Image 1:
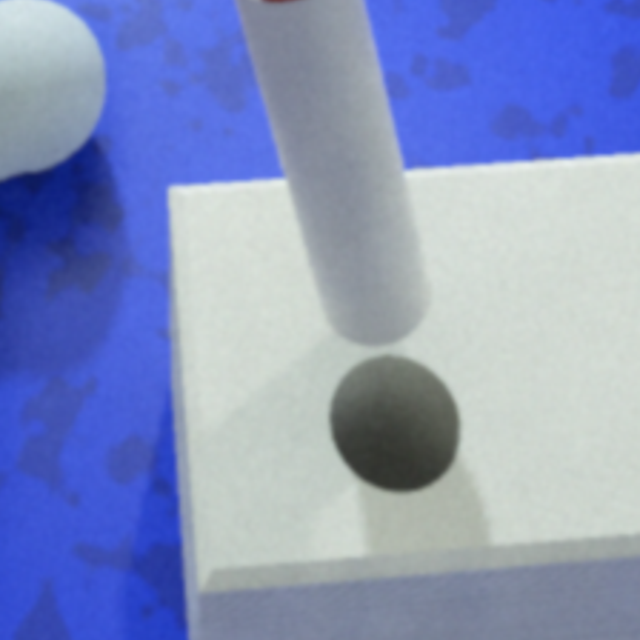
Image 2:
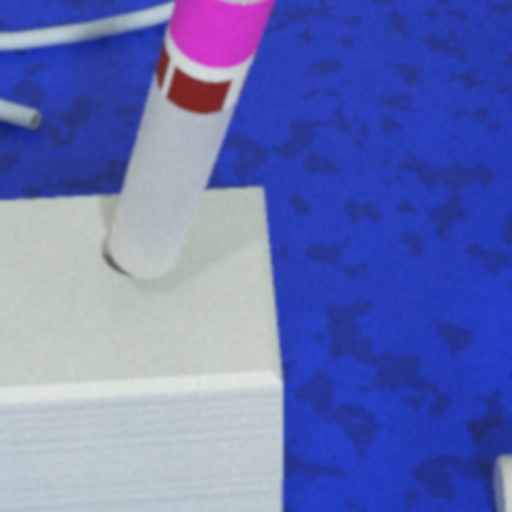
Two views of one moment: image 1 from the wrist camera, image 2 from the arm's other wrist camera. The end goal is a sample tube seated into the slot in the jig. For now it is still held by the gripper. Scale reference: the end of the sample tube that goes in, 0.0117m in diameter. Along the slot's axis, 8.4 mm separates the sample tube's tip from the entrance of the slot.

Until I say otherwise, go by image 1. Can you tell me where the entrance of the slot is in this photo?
[395, 421]
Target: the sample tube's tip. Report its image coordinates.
[378, 303]
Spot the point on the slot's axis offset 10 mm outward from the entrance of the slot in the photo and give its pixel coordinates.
[403, 381]
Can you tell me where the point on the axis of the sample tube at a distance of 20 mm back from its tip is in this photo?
[342, 163]
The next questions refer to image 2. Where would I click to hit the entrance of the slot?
[141, 245]
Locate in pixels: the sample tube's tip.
[144, 246]
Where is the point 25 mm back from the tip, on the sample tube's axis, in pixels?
[171, 161]
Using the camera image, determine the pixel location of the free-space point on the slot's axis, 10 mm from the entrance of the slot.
[138, 200]
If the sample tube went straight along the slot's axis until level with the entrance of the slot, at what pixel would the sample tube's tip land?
[147, 284]
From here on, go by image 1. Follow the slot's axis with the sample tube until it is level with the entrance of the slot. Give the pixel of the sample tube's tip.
[371, 338]
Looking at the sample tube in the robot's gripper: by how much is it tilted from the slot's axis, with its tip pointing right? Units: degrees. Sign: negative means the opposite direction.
17
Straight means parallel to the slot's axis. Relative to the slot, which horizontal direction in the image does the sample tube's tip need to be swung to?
Left
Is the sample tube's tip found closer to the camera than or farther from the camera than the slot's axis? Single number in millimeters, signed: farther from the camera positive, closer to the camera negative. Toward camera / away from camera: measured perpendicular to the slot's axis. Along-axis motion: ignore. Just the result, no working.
7.7
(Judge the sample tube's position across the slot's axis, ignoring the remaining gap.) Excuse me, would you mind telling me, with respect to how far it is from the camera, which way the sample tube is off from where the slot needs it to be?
Too far from the camera
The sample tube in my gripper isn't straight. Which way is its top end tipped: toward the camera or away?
Away from the camera.
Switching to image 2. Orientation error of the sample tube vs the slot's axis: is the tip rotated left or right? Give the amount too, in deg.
11 degrees left
